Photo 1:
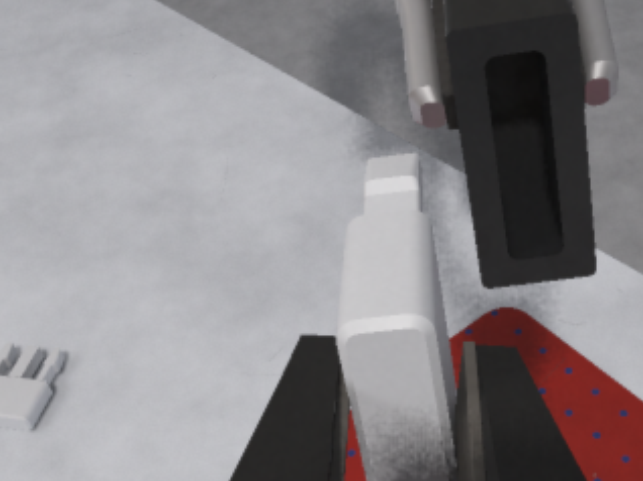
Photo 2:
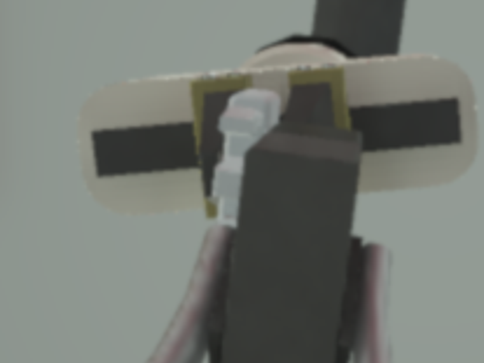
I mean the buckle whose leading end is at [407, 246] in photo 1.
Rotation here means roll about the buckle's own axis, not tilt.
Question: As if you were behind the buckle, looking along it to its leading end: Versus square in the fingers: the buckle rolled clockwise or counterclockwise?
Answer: counterclockwise

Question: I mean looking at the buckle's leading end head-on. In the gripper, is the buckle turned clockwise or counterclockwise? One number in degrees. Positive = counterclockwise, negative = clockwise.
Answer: -12

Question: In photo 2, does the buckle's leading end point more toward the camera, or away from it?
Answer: toward

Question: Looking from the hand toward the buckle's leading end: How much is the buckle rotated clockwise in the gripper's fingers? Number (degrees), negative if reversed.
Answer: -12
